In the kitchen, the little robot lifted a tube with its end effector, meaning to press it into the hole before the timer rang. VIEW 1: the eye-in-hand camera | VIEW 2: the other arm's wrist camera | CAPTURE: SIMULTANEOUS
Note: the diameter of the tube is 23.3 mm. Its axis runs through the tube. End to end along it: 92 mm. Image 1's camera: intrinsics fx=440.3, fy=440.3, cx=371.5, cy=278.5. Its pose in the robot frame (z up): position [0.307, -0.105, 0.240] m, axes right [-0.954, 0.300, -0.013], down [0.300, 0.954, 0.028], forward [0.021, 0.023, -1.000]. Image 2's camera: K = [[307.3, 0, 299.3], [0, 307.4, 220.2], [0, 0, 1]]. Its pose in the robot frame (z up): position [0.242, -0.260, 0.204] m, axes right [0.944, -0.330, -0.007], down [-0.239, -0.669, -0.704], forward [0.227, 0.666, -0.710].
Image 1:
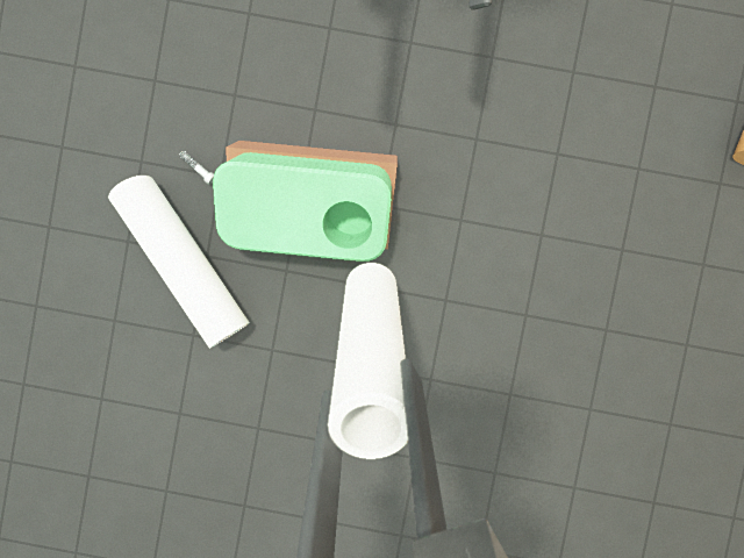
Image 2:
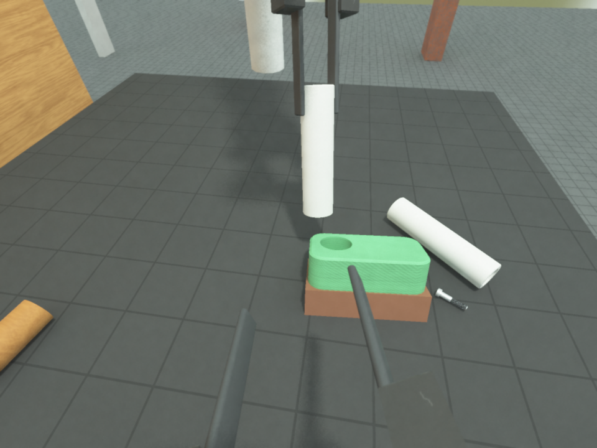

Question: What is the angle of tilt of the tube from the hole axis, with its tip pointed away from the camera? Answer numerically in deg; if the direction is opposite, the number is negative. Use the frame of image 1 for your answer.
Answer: +2

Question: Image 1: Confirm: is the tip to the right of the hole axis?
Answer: yes

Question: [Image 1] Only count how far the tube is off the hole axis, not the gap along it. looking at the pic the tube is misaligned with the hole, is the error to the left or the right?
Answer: to the right

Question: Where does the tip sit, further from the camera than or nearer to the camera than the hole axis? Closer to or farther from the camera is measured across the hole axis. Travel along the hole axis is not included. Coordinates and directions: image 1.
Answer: further

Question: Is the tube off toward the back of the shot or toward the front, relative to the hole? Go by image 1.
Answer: Toward the back

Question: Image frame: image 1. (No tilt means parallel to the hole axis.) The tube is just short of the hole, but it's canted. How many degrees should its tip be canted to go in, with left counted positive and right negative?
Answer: -3°

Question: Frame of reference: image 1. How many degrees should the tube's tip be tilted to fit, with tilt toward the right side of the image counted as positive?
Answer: 3°

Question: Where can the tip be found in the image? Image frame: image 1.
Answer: (371, 286)

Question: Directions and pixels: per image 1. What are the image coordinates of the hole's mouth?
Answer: (347, 225)

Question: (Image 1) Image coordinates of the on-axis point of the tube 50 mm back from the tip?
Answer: (371, 345)

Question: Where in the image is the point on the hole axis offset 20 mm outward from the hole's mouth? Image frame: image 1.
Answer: (342, 240)

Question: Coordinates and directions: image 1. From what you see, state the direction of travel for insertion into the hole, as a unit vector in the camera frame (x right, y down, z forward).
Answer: [0.05, -0.43, 0.90]

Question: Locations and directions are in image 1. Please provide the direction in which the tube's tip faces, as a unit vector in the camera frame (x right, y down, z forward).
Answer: [0.00, -0.41, 0.91]

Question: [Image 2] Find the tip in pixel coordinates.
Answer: (317, 211)

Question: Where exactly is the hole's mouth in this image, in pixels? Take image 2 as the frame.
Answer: (336, 242)

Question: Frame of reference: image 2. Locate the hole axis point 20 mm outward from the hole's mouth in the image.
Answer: (337, 217)

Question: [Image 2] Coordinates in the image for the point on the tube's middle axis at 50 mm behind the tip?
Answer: (317, 147)

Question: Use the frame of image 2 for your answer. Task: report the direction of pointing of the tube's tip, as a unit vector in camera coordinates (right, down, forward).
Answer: [0.03, 0.92, 0.39]

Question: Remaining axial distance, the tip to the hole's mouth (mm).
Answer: 15.7 mm

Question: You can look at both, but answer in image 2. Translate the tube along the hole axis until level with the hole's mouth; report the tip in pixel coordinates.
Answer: (317, 230)

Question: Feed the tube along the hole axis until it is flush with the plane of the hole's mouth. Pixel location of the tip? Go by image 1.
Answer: (373, 272)
